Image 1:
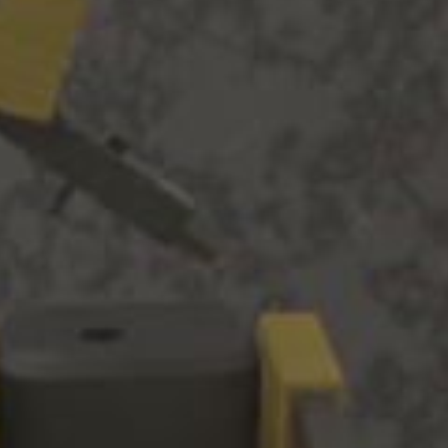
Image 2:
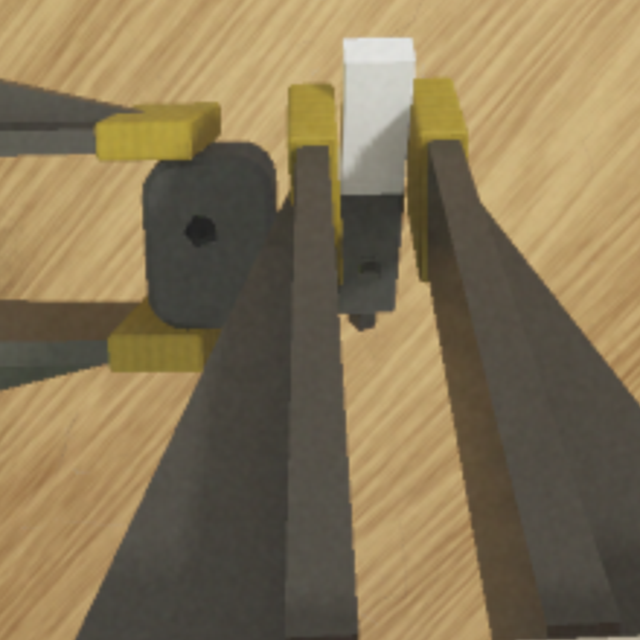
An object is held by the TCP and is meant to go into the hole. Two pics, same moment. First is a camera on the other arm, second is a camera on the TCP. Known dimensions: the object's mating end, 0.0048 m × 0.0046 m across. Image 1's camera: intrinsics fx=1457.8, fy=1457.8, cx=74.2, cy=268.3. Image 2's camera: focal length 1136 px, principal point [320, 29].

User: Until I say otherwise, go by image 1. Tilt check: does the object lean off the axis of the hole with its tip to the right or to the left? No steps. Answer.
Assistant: Right

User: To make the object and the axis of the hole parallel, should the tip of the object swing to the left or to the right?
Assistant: Left

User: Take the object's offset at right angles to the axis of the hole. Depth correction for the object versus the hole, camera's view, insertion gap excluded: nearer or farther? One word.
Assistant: nearer

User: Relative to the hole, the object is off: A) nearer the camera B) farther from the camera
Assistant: B
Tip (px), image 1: [217, 249]
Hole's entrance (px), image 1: [103, 334]
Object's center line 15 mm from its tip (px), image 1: [122, 184]
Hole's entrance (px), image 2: [200, 231]
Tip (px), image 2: [362, 320]
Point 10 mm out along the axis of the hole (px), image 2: [193, 247]
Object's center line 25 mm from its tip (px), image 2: [368, 222]
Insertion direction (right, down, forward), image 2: [0.00, -0.07, 1.00]
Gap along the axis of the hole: 1.9 mm
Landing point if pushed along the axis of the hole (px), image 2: [362, 316]
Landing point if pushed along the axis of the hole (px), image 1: [217, 263]

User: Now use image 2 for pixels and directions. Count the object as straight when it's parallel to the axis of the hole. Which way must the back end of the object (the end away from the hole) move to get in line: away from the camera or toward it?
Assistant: Away from the camera
